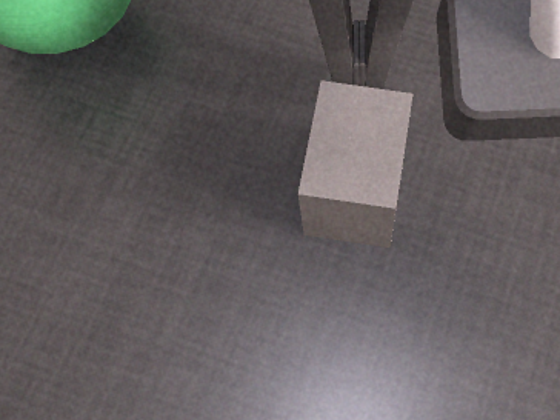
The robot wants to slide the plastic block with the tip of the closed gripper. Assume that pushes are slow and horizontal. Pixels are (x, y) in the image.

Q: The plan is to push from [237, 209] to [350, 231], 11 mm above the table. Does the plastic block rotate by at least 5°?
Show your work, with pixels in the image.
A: In the image, it goes mostly right.
The center of mass is at [356, 166]. Projected to the push's height, it's at [356, 176].
The push's line passes below the center of mass.
Pushing right, below the center of mass, turns it counterclockwise.
Answer: Yes
